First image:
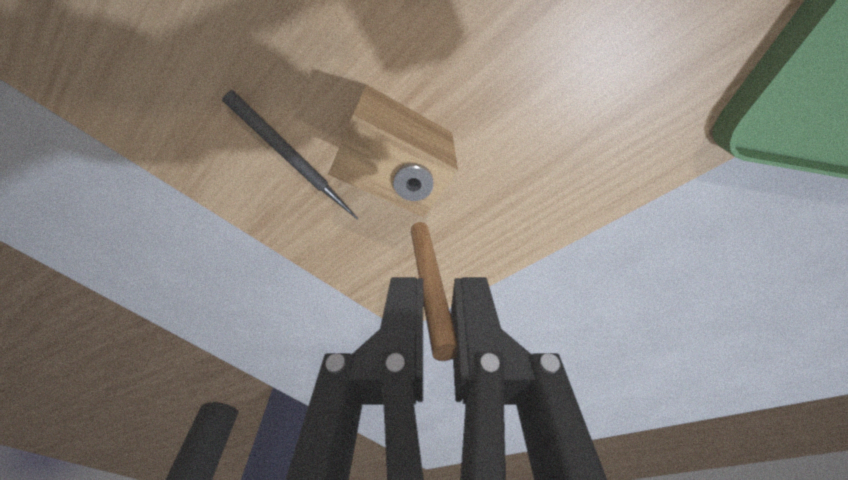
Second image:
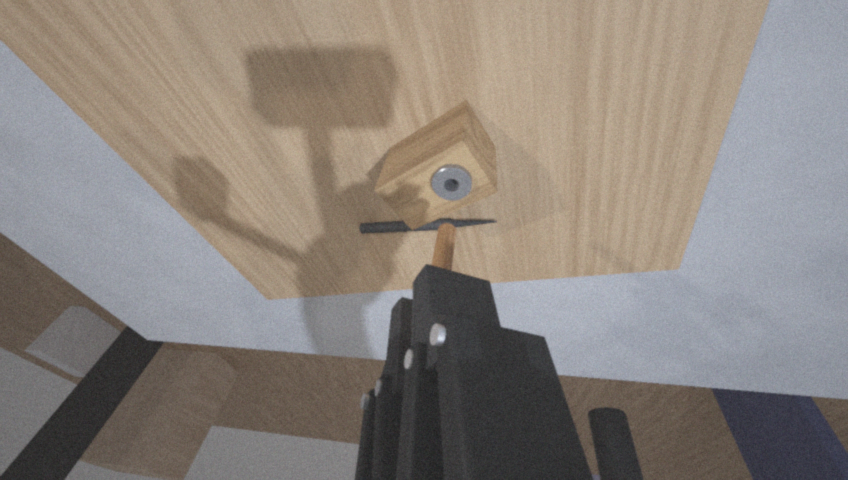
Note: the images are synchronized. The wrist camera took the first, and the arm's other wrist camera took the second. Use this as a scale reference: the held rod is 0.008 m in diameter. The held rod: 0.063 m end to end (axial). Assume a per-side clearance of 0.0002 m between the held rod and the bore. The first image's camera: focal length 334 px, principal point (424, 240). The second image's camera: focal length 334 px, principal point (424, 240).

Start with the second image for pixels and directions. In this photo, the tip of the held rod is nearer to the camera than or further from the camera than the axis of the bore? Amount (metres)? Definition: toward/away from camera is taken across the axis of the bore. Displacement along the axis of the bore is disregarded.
Nearer, 0.0035 m
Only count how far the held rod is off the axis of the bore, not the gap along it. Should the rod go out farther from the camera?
Yes
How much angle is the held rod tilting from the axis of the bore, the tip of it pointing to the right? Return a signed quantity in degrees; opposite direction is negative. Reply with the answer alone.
1
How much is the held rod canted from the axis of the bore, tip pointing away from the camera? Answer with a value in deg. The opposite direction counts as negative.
9
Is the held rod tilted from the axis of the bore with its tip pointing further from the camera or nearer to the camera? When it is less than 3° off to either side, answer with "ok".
Further
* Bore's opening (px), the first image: (413, 184)
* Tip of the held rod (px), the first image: (419, 229)
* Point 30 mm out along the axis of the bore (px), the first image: (412, 219)
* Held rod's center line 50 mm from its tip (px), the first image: (438, 318)
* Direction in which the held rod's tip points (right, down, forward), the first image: [-0.13, -0.59, 0.80]
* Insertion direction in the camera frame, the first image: [0.00, -0.65, 0.76]
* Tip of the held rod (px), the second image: (447, 230)
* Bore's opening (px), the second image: (451, 185)
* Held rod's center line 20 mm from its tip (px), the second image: (442, 260)
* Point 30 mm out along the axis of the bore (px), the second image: (446, 224)
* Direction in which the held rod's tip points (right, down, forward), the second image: [0.14, -0.59, 0.79]
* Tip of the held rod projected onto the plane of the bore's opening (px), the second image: (453, 179)
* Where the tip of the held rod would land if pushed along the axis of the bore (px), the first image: (420, 183)
